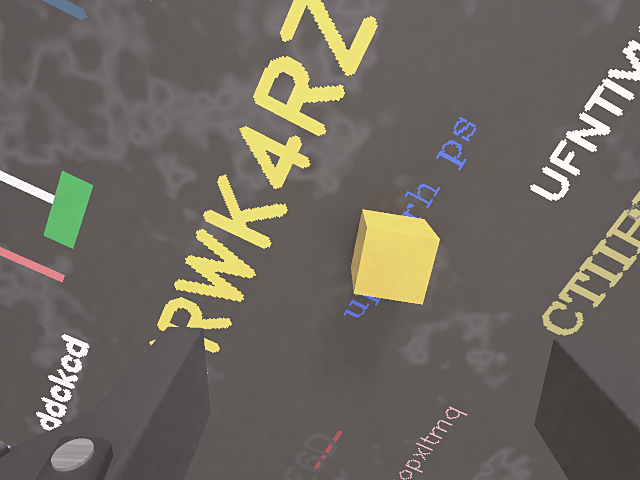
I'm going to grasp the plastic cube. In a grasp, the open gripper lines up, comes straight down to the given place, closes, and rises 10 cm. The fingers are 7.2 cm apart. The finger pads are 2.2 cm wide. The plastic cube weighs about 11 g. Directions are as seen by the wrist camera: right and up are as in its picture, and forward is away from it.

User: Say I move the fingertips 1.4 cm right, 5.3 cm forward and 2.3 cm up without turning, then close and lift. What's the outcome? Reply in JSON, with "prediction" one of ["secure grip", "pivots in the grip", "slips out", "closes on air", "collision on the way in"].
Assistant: {"prediction": "secure grip"}

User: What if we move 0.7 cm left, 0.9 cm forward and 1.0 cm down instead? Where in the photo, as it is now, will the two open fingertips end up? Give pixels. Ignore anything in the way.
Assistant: (190, 401) and (493, 411)

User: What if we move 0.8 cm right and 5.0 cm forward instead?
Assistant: (270, 325) and (484, 331)

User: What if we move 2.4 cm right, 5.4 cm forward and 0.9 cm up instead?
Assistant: (317, 296) and (526, 302)
